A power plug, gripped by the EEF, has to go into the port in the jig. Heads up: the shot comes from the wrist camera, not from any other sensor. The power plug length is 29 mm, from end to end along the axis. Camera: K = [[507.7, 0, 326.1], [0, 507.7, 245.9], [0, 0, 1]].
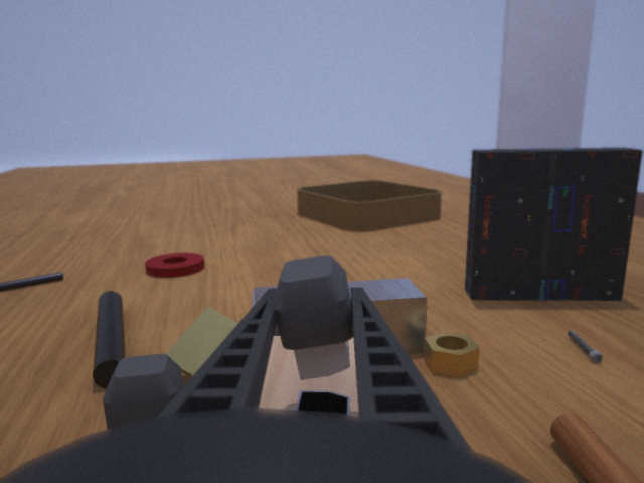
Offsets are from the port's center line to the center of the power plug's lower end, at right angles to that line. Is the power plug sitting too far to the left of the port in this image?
No

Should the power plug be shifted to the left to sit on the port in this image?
Yes

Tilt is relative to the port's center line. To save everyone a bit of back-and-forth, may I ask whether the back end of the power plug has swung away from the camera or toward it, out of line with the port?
Toward

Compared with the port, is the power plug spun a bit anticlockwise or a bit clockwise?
anticlockwise

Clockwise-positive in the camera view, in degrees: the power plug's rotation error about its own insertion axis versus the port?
-4°

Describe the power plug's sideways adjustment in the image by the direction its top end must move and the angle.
Right, 9°

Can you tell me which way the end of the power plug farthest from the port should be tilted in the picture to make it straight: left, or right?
Right
